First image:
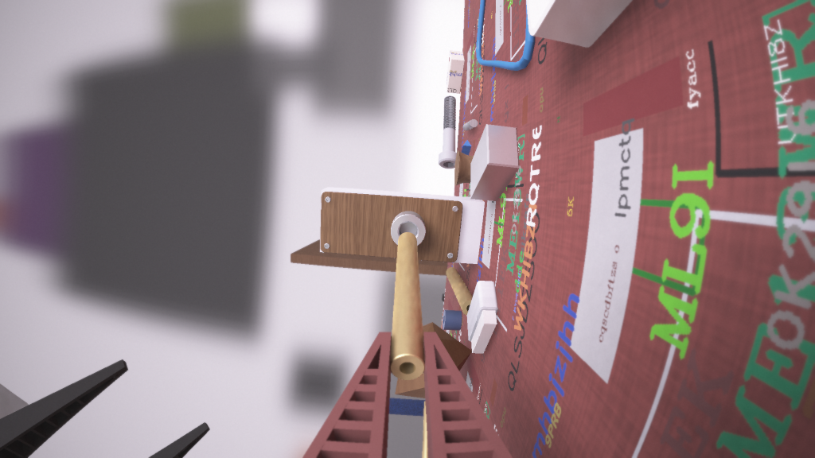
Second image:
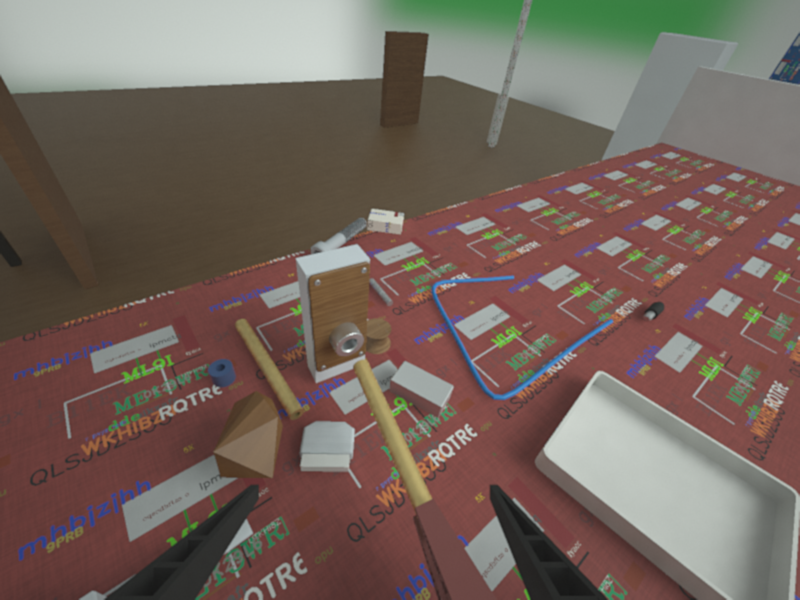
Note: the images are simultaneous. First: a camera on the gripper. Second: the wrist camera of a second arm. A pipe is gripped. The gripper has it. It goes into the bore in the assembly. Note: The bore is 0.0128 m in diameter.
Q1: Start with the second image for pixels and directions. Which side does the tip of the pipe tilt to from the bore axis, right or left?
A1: Right
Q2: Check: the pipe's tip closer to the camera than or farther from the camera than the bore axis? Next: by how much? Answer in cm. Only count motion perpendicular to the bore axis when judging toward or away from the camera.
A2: 0.05 cm closer
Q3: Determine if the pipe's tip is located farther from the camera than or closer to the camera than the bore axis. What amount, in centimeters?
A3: 0.05 cm closer
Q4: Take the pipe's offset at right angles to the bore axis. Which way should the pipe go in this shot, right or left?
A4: It should go right.
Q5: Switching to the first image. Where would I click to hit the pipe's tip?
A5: [407, 241]
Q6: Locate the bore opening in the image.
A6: [408, 231]
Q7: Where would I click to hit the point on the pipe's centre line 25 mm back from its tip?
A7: [407, 256]
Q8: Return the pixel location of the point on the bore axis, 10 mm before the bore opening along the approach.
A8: [407, 235]
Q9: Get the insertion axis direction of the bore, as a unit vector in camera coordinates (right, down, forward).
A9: [0.02, -0.22, 0.98]
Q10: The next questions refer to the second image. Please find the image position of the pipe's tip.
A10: [360, 364]
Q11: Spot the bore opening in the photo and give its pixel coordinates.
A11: [350, 345]
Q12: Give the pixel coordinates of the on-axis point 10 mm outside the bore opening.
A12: [355, 354]
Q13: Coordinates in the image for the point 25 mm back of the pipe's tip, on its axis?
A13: [372, 391]
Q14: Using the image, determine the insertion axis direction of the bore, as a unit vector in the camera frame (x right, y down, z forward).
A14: [-0.51, -0.60, 0.62]
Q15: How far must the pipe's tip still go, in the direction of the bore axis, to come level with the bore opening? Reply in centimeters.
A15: 2.09 cm
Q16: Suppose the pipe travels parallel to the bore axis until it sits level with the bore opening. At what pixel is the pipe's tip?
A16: [348, 345]
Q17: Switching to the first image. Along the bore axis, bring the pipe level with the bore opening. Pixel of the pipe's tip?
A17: [408, 233]
